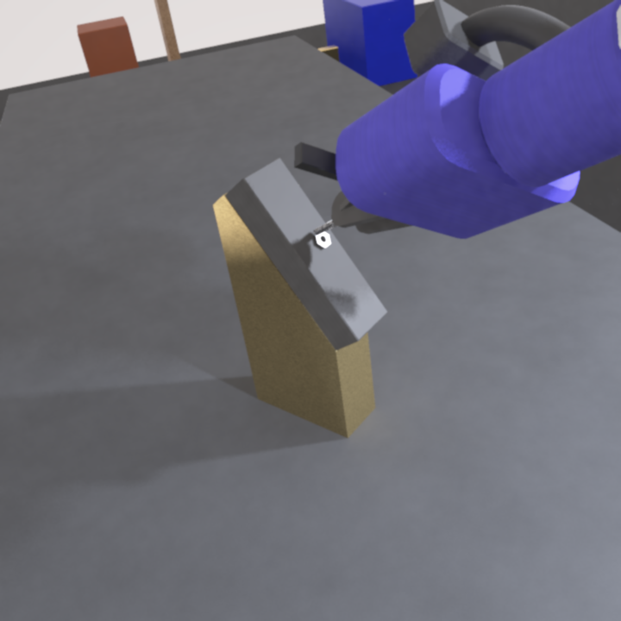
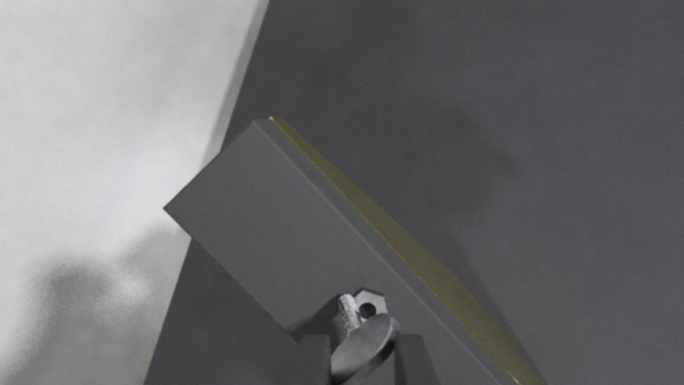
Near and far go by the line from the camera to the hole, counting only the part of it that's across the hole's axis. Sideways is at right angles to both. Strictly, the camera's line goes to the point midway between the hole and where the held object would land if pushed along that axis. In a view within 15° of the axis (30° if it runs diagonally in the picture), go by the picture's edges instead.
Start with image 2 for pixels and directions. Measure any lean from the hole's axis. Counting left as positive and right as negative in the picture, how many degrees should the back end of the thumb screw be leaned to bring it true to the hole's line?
9°
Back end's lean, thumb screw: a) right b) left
a
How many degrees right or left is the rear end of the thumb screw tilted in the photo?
9° right.
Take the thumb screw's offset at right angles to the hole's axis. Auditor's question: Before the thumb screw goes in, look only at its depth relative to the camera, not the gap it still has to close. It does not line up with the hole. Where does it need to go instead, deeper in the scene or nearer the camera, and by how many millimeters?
Deeper in the scene, 2.5 mm
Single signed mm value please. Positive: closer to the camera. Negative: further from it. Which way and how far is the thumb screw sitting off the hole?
2.5
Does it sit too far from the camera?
No.
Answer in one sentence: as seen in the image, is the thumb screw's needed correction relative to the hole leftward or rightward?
Its needed correction is rightward.
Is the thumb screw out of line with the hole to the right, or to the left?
left
